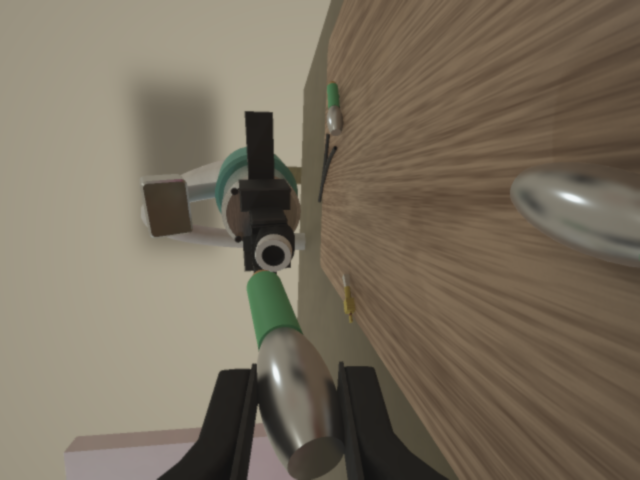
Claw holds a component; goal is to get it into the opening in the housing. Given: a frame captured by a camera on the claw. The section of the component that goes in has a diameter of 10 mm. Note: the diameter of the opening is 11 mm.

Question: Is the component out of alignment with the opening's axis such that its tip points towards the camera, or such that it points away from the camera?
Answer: Away
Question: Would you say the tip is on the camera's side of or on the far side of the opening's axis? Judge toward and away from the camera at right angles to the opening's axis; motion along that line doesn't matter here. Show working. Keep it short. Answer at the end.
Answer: Tip at (262, 280), opening at (273, 255)
Gap along the axis ≈ 29.4 mm
Pushed straight in, it lands at (268, 250)
Its miss has a component of 4.3 px towards the camera
Scale that way ≈ 1.83 px/mm
Offset = 4.3 / 1.83 = 2.3 mm
So: Camera's side
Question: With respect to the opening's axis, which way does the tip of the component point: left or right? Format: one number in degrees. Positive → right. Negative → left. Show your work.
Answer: Tip at (262, 280)
50 mm back along its center line: (289, 368)
If it were straight, that would be at (241, 376)
The difference has a component of 45.8 px right
At about 3.82 px/mm, that's 45.8 / 3.82 = 12.0 mm
Its rear end leans asin(12.0 / 50) = 14° that way, so its tip points left
So: -14
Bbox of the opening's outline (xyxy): [262, 245, 284, 265]
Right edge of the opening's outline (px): (284, 257)
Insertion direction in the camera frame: [-0.06, -0.38, 0.92]
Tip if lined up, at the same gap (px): (267, 286)
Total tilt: 14°
